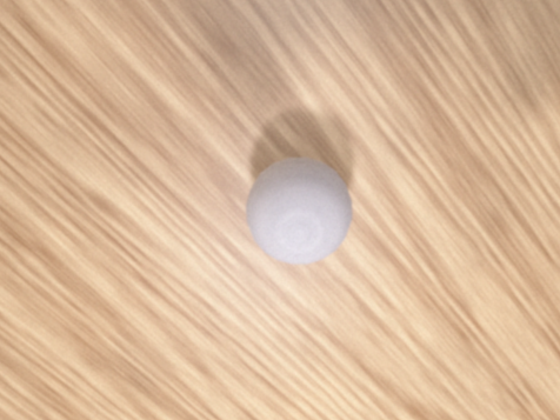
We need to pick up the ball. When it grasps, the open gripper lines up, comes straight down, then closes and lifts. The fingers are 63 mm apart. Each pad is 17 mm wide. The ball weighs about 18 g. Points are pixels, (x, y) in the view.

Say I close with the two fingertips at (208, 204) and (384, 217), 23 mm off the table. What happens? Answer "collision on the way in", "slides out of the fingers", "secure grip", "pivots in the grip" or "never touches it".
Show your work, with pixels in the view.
Way in: clear.
The fingers overlap it by 16 mm from their tips.
Width at the pads: 36 mm
Once gripped, the pads press on it about 10° from head-on.
Weight: about 18 g
Center of mass: (299, 211), 2 mm horizontally from the middle of where it's gripped
The pads can hold that.
Answer: secure grip
